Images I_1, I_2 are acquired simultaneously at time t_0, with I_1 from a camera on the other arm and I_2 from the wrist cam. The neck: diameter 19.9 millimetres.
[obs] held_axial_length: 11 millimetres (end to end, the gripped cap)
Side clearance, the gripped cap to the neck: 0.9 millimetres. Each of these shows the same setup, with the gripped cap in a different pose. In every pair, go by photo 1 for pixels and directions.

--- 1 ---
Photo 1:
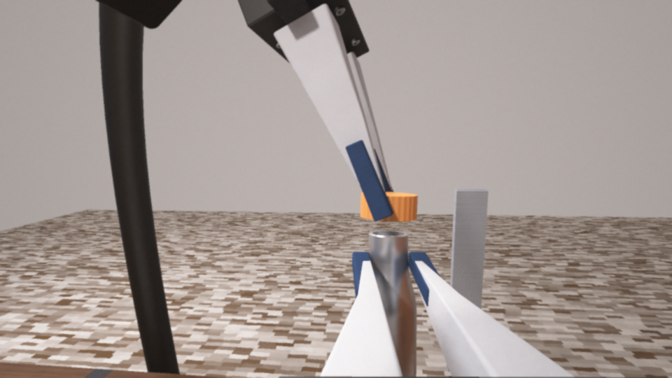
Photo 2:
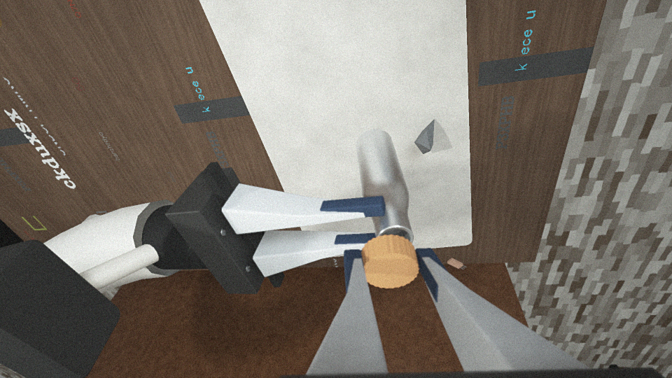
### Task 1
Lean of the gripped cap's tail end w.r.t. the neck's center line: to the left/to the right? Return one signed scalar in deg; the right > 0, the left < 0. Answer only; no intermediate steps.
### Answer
+2
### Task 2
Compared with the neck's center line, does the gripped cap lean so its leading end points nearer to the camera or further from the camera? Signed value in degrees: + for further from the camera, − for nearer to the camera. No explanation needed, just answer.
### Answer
+2
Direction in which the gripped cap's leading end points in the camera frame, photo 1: [-0.03, 1.00, 0.06]

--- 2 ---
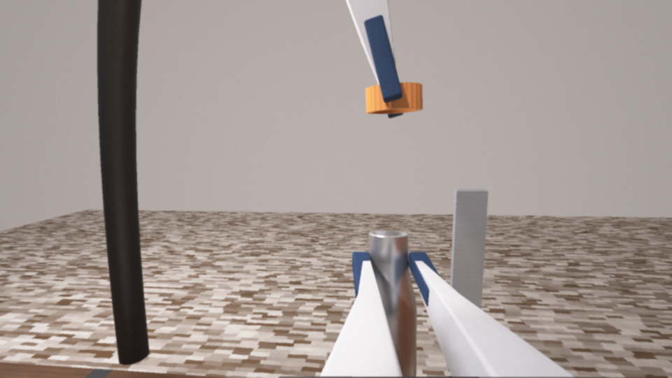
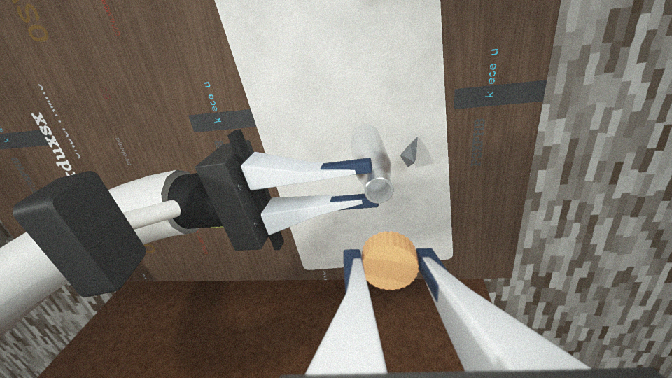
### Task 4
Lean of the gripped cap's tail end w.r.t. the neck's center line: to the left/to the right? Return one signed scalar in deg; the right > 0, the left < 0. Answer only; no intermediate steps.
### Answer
-2
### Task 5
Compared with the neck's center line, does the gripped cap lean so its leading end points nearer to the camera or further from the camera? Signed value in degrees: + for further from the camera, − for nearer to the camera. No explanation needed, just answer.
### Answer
+7
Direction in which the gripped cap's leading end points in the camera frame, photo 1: [0.05, 0.99, 0.14]

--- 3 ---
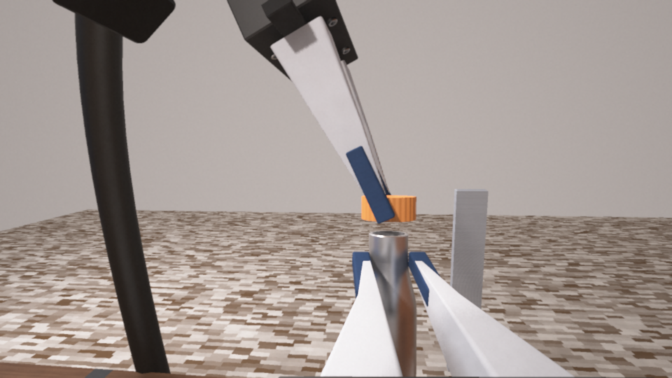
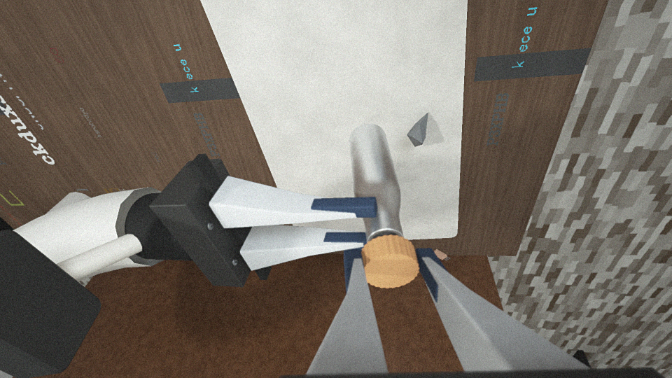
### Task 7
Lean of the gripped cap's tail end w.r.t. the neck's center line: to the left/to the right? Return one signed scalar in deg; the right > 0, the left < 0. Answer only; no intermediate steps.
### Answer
0
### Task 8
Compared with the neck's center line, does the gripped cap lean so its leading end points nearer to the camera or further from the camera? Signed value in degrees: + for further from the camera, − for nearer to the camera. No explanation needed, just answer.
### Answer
0
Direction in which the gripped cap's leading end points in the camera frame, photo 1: [0.00, 1.00, 0.02]
